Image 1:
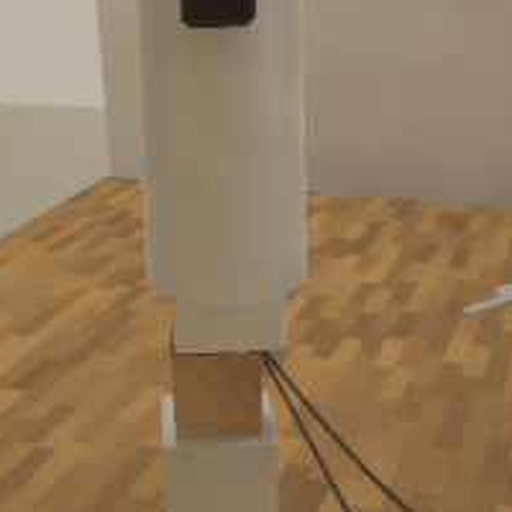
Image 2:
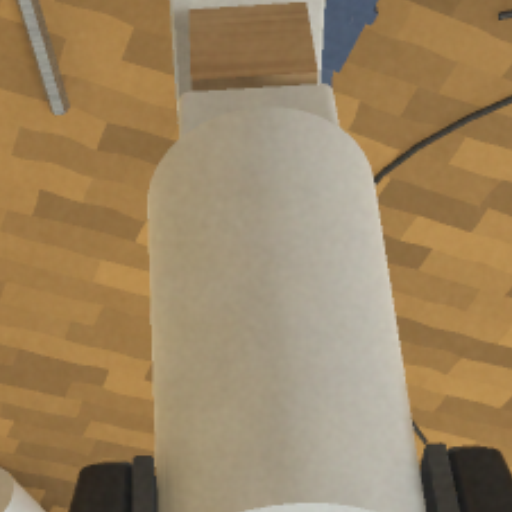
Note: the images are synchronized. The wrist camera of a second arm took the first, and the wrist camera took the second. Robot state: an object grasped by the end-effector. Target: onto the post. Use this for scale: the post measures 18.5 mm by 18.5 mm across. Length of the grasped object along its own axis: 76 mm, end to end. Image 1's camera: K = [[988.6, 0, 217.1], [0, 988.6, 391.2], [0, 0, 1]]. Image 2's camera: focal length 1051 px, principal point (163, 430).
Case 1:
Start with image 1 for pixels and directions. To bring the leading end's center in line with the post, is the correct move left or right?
left
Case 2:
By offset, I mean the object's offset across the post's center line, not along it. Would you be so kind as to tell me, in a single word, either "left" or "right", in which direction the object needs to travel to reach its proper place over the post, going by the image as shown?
left
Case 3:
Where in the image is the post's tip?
(214, 335)
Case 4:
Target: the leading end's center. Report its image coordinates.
(228, 329)
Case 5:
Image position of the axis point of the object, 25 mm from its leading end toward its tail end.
(224, 215)
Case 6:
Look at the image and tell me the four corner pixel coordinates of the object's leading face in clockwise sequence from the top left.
(174, 311), (276, 306), (287, 350), (175, 355)
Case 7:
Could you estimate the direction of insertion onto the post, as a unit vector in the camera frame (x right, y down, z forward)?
[0.03, 0.89, 0.46]
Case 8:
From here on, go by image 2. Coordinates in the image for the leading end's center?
(255, 151)
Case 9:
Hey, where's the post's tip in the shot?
(254, 129)
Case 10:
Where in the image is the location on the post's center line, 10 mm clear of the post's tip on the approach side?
(258, 170)
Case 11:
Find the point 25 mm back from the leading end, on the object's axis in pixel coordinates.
(265, 260)
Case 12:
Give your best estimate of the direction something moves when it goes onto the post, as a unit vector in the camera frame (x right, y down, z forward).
[0.00, -0.78, 0.63]
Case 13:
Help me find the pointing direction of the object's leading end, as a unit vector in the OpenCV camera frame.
[0.00, -0.78, 0.63]
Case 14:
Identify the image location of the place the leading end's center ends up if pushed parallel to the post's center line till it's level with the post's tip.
(254, 146)
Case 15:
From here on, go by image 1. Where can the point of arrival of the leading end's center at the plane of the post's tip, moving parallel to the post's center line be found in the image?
(228, 334)
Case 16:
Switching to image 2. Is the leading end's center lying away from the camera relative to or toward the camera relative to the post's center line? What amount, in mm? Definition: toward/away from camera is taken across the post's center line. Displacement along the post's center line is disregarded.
3.1 mm away
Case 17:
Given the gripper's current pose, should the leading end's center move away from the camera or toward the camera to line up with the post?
toward
